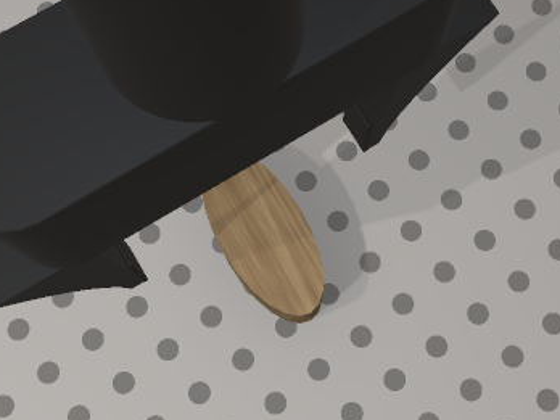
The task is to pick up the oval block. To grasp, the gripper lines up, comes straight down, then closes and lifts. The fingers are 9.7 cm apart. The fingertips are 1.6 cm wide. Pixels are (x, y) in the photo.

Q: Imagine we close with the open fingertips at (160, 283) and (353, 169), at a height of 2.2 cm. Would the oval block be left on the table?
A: No
